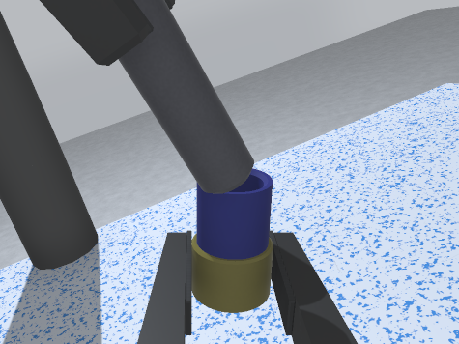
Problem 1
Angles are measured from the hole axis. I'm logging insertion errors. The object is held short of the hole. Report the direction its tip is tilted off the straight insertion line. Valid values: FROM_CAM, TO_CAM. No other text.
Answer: FROM_CAM
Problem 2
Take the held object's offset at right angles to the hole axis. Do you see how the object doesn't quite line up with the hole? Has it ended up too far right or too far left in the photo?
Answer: It's ended up too far left.
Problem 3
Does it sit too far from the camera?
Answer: No.
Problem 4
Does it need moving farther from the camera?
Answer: Yes.
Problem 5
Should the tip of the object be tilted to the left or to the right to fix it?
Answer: The tip should be tilted to the left.
